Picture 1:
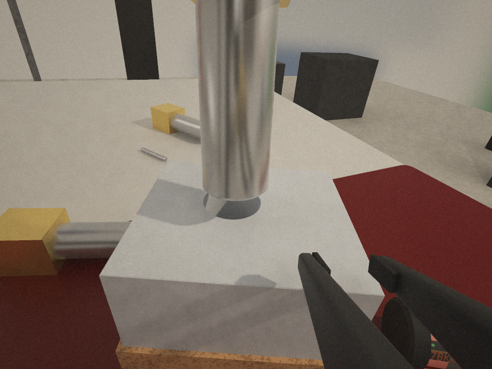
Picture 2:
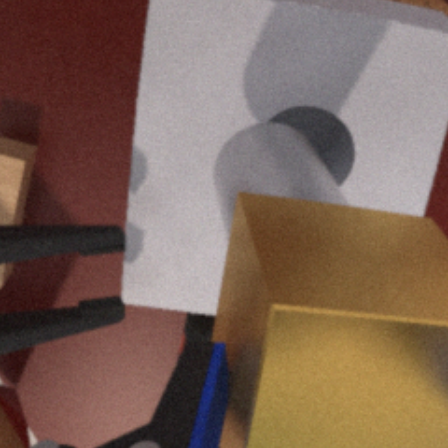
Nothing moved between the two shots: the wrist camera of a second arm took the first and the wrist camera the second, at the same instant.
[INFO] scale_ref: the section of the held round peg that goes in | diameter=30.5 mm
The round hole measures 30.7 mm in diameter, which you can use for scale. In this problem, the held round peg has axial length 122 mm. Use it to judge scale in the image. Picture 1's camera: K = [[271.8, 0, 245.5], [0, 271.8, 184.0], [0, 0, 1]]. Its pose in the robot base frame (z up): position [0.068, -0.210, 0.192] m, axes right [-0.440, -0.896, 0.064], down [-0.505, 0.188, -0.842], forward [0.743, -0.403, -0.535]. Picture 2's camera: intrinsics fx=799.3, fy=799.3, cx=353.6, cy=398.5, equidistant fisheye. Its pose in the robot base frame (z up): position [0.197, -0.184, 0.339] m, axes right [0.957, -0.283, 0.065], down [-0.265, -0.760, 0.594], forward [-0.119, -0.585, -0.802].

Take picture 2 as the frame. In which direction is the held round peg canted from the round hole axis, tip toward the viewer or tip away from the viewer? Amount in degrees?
away, 1°

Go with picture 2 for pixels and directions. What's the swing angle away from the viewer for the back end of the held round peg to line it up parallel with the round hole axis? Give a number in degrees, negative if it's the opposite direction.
1

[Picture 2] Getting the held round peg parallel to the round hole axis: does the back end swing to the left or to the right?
left

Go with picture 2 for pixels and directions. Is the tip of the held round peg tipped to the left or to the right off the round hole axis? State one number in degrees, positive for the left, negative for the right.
10

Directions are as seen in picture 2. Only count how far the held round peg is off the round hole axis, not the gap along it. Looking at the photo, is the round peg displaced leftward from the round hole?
Yes

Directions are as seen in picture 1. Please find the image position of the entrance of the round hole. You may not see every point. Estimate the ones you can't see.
(232, 201)

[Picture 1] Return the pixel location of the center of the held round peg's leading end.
(235, 188)

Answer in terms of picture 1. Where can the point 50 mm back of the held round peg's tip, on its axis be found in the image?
(236, 73)

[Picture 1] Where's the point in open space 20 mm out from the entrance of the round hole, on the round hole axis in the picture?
(233, 168)

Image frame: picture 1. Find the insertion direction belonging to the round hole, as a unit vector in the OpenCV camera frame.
[-0.06, 0.84, 0.53]

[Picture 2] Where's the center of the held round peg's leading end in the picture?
(265, 171)

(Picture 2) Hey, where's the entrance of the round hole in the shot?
(304, 154)

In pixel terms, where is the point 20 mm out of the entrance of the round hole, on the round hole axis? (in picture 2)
(305, 176)

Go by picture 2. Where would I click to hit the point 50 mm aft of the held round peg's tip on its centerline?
(294, 241)

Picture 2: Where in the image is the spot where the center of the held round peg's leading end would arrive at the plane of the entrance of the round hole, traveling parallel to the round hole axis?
(267, 154)

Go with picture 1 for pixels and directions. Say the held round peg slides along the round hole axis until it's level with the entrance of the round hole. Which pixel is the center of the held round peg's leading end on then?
(234, 214)
